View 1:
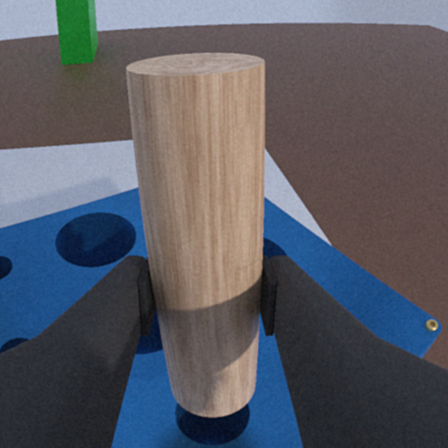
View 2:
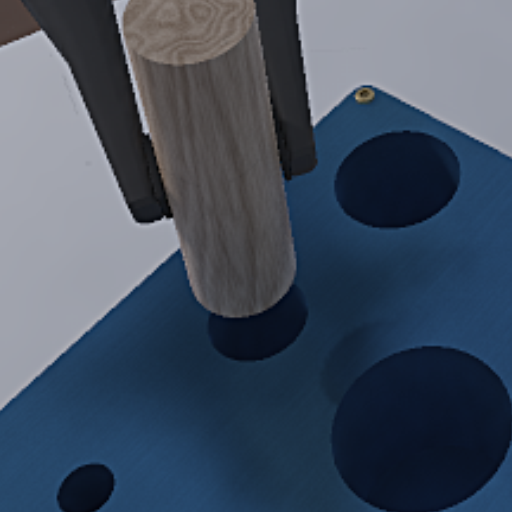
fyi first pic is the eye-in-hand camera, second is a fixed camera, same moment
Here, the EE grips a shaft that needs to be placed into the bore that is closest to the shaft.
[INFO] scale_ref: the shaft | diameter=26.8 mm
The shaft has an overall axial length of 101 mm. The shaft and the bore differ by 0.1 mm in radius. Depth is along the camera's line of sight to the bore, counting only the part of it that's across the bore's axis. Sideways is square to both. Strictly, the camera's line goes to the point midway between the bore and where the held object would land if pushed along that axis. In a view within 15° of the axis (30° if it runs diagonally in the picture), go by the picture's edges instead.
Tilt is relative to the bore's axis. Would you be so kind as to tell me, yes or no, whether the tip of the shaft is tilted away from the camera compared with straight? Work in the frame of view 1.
No
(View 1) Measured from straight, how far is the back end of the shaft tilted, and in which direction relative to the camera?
7°, away from the camera
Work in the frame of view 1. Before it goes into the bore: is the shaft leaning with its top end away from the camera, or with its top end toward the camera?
away
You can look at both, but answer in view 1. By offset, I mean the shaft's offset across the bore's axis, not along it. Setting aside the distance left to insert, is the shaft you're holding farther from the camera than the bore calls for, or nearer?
Farther
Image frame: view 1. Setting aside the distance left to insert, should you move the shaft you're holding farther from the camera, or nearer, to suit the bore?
Nearer
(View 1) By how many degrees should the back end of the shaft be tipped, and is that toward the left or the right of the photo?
3°, toward the right.
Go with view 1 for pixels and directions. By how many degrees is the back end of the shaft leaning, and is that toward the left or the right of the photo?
3°, toward the left.
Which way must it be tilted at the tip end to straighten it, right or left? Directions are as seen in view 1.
left
